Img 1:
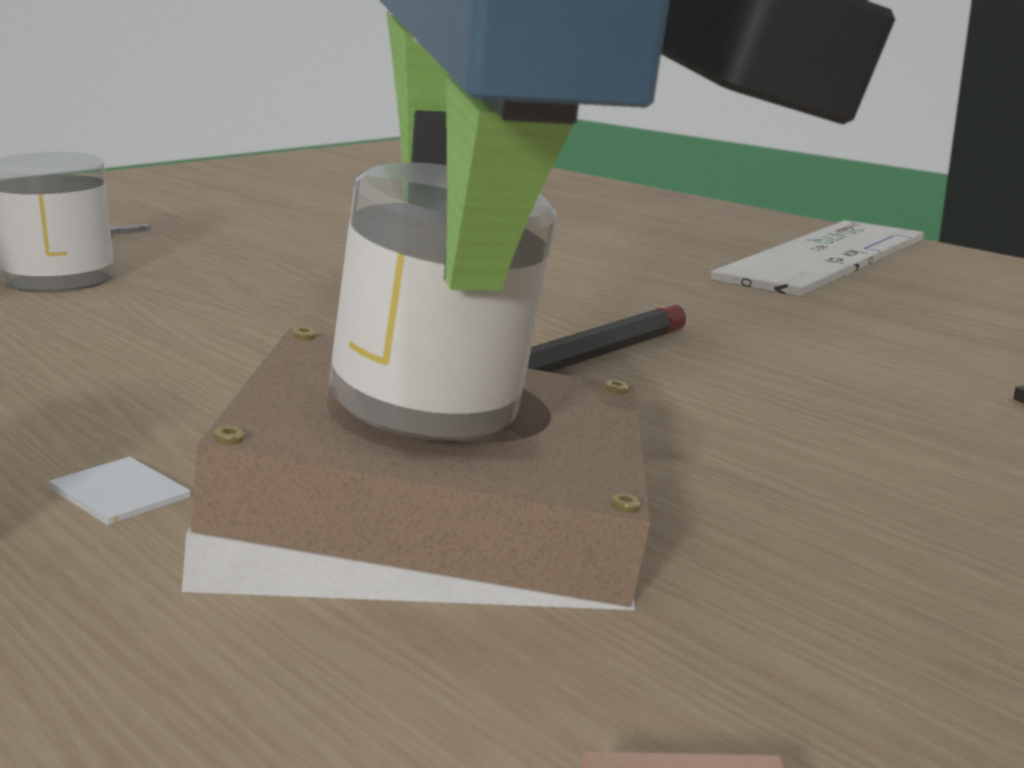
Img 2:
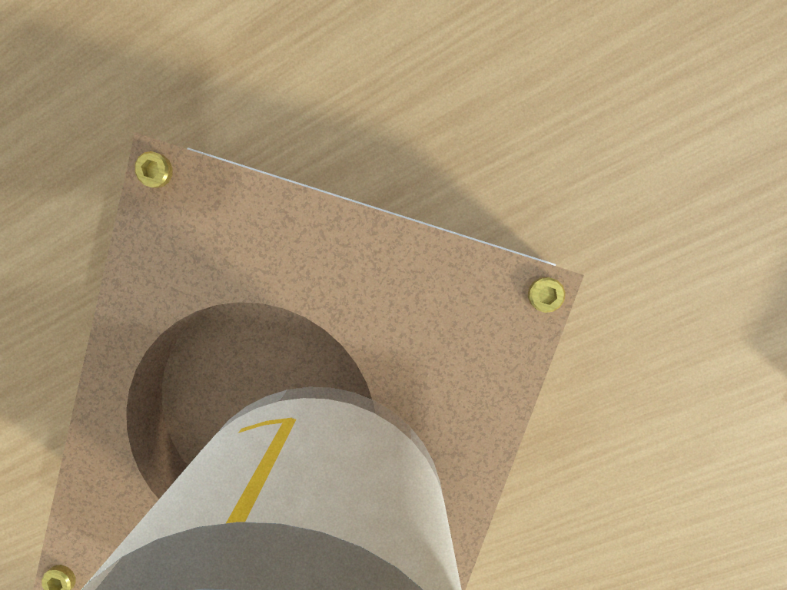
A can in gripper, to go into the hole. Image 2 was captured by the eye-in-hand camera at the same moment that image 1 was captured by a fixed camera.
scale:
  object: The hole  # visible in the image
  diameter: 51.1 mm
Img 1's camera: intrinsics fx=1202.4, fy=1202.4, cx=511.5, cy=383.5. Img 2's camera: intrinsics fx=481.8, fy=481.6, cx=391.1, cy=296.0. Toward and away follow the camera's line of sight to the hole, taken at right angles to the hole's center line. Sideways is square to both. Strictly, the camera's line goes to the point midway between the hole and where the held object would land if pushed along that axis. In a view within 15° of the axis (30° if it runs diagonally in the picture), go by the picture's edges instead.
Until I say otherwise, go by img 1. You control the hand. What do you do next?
Swing the can's rear end 3° away from the camera, pivoting on its leading end. Move the can 8 mm right and 17 mm away from the camera. Then slide it straight in.
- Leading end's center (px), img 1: [423, 400]
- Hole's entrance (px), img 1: [454, 401]
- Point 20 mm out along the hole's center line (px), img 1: [465, 328]
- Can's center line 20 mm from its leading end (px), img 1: [435, 324]
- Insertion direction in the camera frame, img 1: [-0.16, 0.93, 0.34]
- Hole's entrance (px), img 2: [249, 428]
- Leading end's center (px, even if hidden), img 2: [319, 501]
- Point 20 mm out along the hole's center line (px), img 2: [206, 479]
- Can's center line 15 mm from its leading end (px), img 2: [305, 553]
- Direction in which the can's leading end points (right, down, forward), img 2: [0.00, -0.13, 0.99]
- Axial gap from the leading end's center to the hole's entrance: 6 mm
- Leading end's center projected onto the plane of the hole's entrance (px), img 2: [325, 484]
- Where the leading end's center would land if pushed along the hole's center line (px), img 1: [420, 422]
